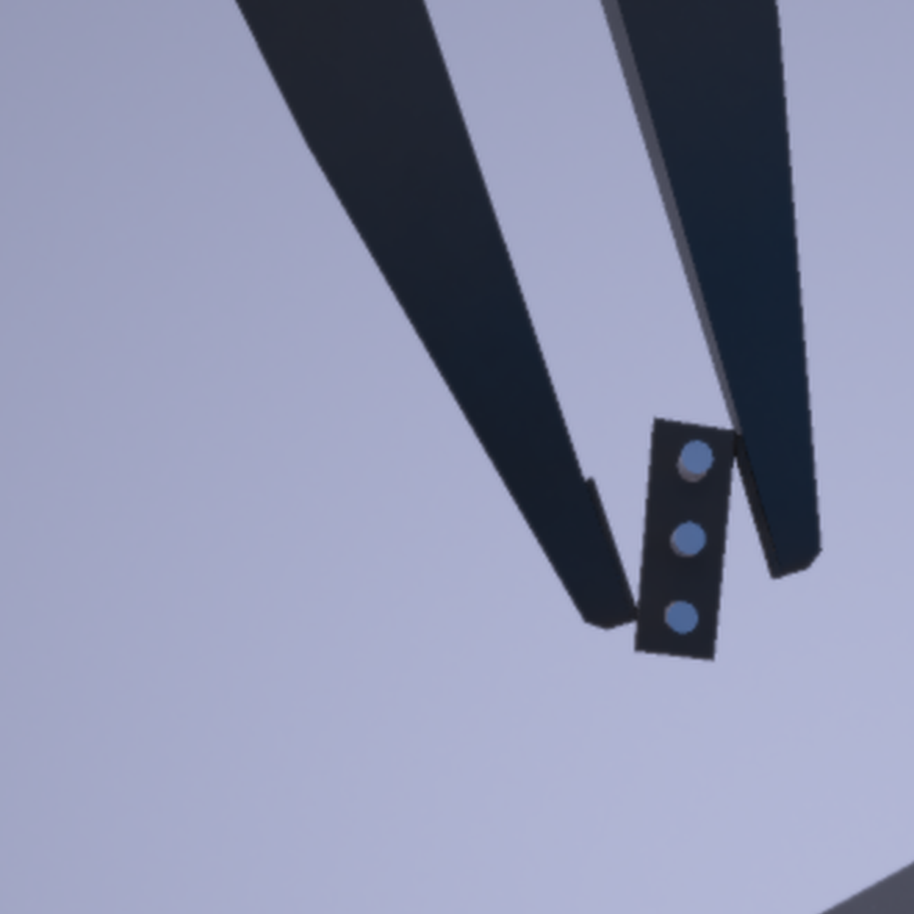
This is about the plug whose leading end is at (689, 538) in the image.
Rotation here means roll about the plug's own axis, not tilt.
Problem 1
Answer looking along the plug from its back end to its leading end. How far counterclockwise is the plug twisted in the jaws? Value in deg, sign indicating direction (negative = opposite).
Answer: 24
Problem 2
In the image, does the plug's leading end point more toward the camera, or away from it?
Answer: Toward
